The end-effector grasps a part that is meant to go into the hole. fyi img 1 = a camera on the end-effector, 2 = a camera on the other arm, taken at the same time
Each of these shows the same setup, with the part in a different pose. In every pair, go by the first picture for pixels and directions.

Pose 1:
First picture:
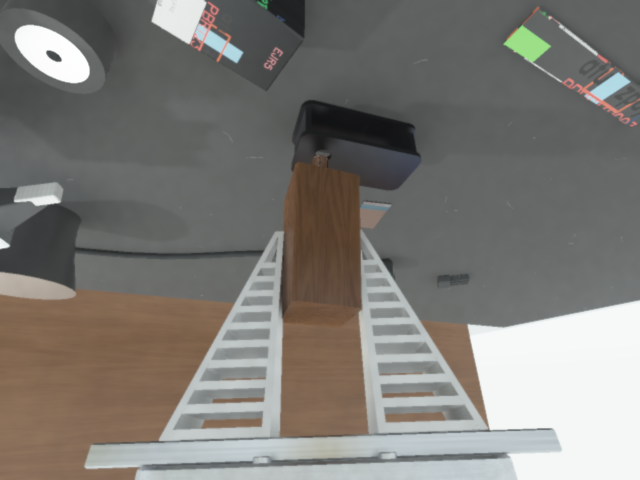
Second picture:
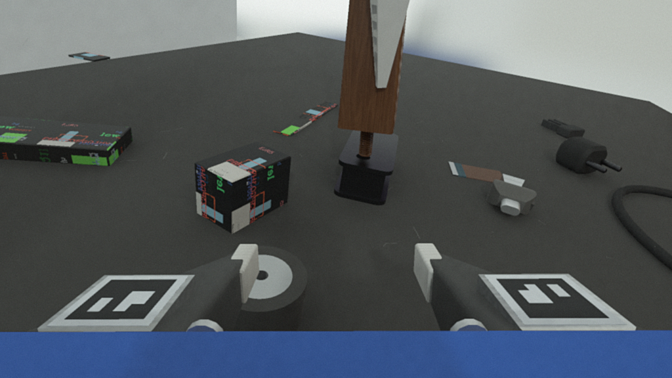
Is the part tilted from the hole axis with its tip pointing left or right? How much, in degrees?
1 deg right
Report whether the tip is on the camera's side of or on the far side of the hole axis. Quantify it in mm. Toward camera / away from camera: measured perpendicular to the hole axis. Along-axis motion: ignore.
0 mm
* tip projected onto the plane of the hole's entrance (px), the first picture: [320, 156]

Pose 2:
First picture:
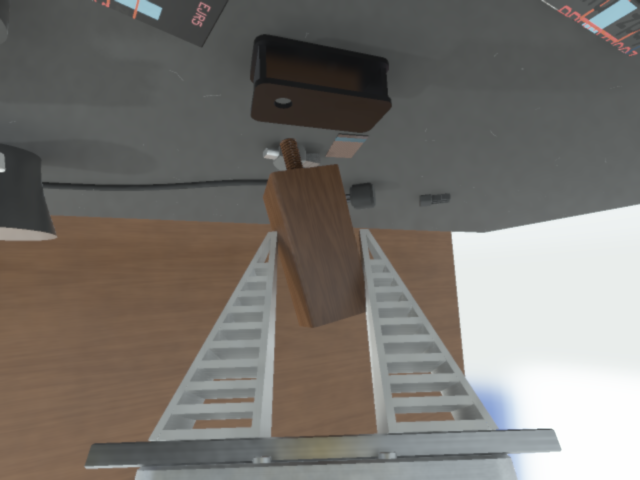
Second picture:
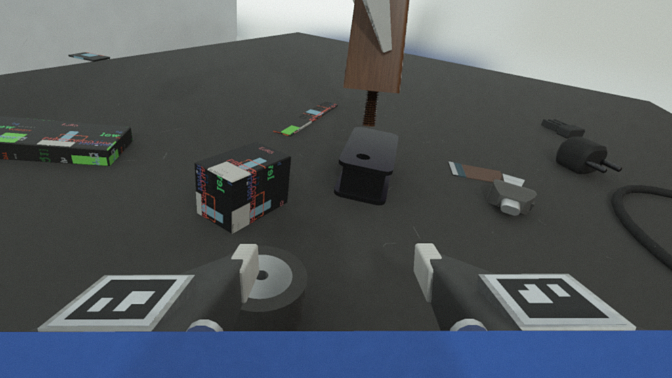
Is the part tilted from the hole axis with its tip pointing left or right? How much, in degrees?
12 deg left
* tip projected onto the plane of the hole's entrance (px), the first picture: [286, 103]
